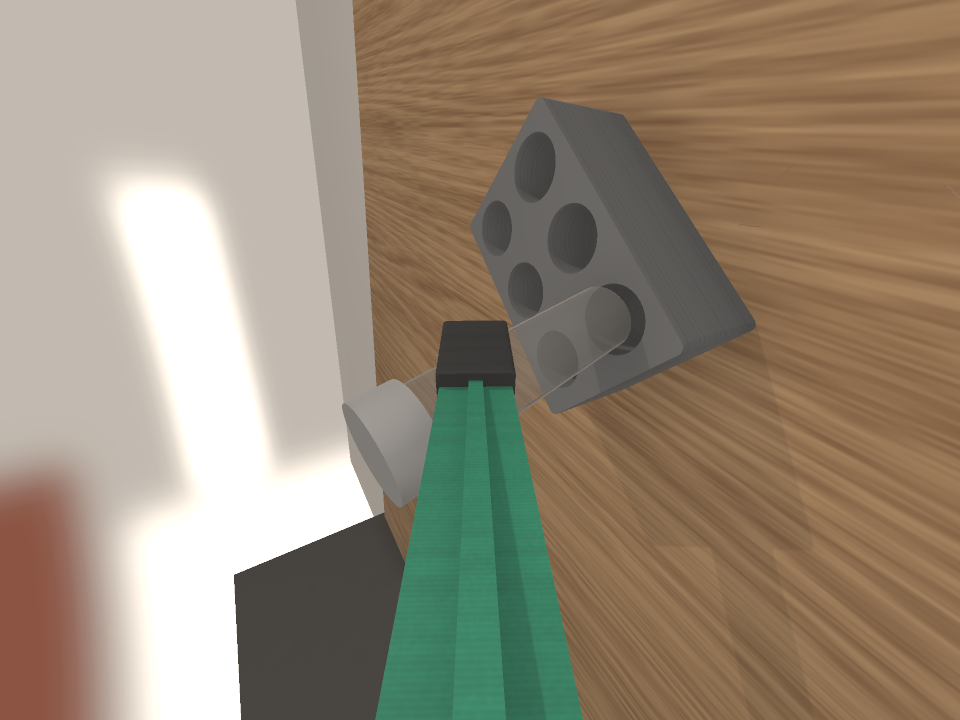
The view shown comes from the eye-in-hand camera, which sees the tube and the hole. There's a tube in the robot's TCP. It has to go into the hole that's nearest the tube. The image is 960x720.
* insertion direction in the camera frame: [0.85, -0.20, 0.50]
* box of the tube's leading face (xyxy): [579, 288, 629, 343]
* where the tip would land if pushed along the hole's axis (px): (607,315)
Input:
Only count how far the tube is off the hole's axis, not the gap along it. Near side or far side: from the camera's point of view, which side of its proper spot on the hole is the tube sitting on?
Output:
Far side
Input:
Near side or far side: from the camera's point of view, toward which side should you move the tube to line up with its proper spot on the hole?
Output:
Near side
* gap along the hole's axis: 2.9 mm
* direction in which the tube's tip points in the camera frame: [0.76, -0.42, 0.49]
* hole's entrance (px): (612,320)
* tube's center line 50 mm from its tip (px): (518,367)
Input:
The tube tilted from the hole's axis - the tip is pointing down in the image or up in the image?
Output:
up
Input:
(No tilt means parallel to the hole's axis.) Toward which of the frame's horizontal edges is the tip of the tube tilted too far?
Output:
Toward the top edge
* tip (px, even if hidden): (602,316)
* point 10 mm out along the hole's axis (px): (596,323)
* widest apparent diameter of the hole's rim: 72 px
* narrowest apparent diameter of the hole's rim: 60 px
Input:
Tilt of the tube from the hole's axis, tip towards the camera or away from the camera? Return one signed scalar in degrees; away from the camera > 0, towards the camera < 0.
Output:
1
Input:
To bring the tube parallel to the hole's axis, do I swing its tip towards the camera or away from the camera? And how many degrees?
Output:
towards, 1°
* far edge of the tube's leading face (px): (581,321)
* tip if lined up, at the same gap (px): (608,321)
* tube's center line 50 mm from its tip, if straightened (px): (507,336)
